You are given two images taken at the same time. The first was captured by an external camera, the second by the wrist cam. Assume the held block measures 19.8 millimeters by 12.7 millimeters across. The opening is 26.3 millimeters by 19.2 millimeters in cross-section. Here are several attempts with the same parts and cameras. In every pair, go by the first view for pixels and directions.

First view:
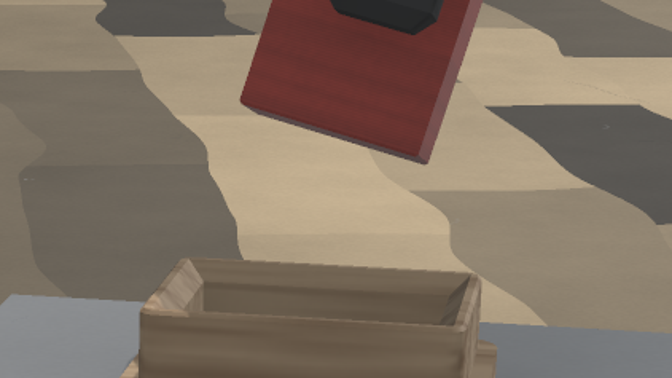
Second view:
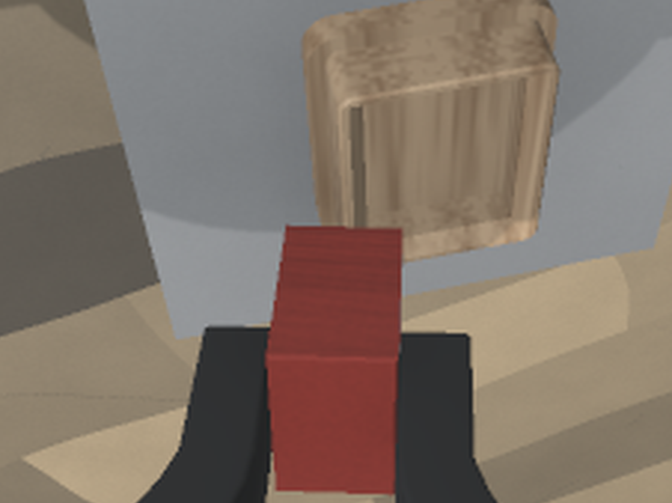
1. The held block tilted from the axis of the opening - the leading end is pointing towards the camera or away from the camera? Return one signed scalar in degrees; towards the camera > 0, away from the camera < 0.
13
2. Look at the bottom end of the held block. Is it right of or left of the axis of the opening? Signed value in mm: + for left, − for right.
-1
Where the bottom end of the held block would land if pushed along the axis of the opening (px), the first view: [328, 258]

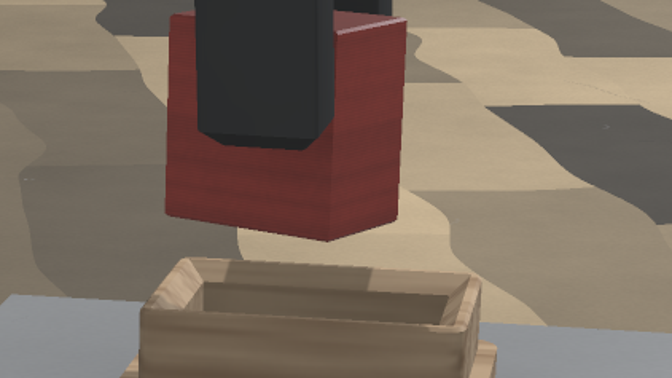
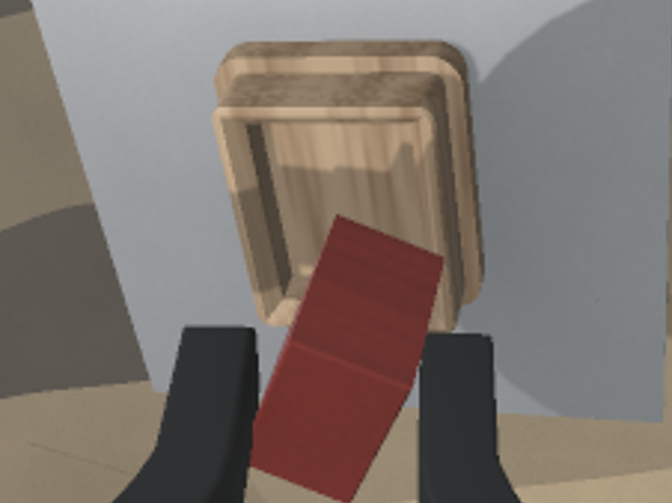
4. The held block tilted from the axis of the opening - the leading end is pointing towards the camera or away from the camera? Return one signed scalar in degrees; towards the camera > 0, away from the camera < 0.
0
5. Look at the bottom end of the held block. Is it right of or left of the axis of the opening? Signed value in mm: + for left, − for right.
4
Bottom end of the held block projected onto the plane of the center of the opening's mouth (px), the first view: [277, 298]

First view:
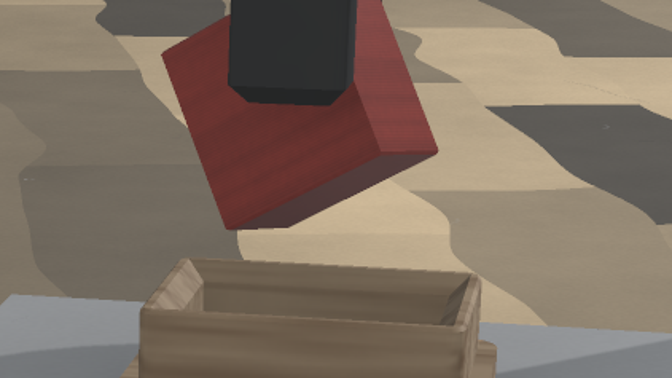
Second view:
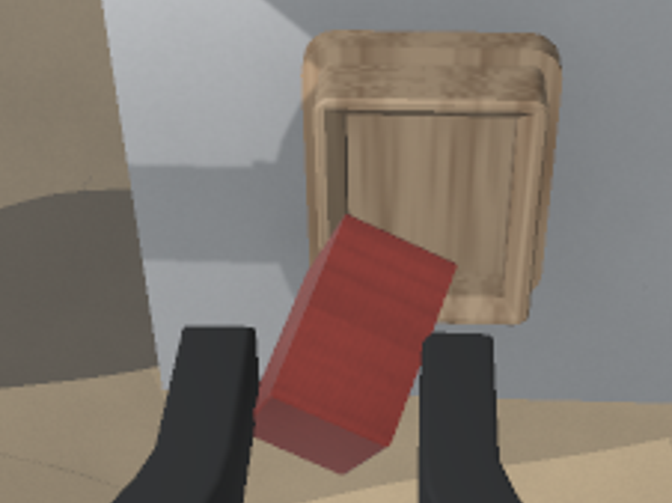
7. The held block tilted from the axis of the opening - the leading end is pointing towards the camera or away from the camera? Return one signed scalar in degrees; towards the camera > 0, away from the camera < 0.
23
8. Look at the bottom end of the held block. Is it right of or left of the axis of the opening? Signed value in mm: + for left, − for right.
-1
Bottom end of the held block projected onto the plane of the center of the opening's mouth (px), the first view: [329, 279]

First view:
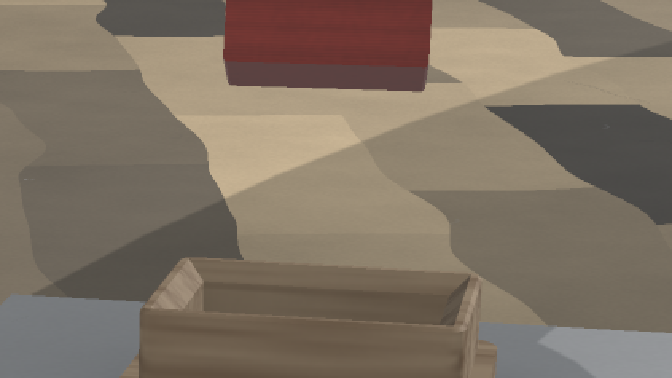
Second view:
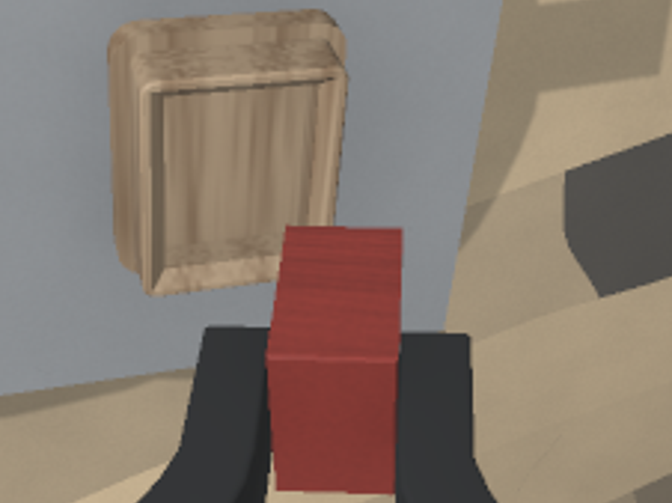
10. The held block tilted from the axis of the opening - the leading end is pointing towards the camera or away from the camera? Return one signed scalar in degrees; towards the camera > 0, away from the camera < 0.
20
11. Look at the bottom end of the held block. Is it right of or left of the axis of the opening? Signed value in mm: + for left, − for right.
0
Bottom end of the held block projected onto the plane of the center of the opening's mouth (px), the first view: [316, 305]

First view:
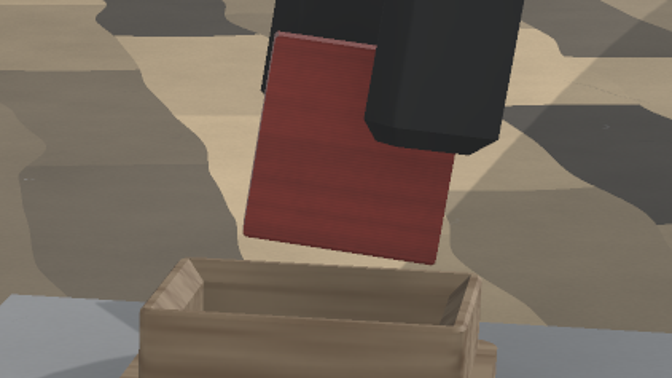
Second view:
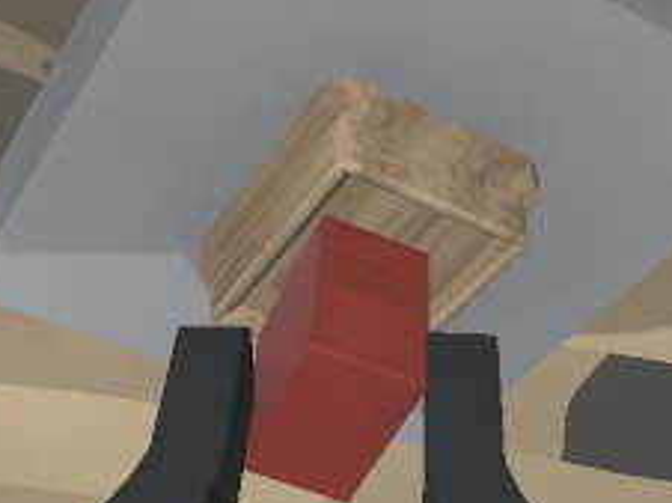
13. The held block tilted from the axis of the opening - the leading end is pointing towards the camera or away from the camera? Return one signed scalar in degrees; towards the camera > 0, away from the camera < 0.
6
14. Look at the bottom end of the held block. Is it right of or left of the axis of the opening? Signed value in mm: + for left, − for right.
-2
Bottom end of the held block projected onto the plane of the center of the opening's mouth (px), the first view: [334, 283]

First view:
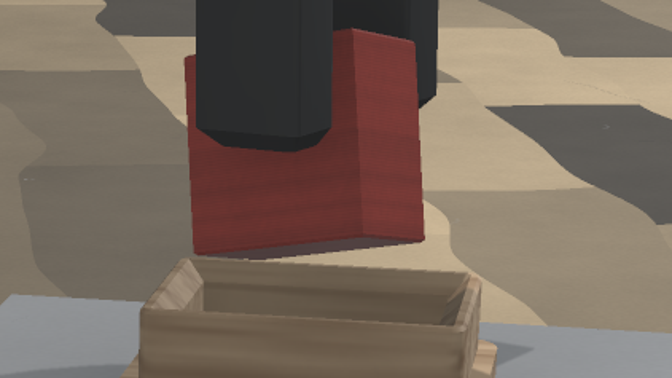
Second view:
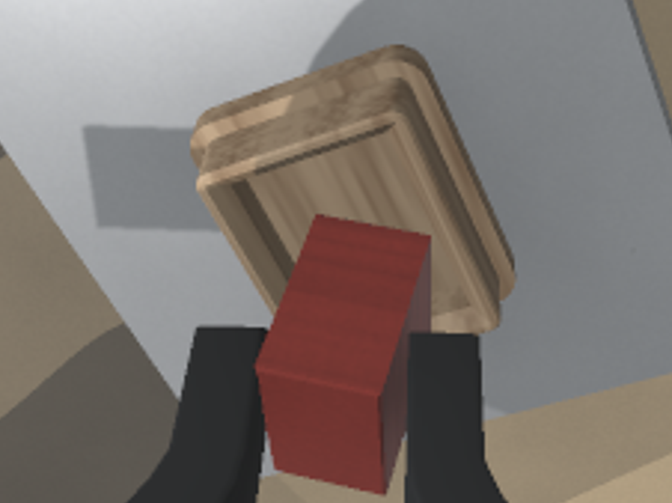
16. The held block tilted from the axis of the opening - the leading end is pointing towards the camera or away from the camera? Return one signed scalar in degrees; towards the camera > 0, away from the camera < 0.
17
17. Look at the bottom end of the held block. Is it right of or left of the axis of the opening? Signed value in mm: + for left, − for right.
1
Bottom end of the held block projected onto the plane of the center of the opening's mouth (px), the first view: [306, 297]
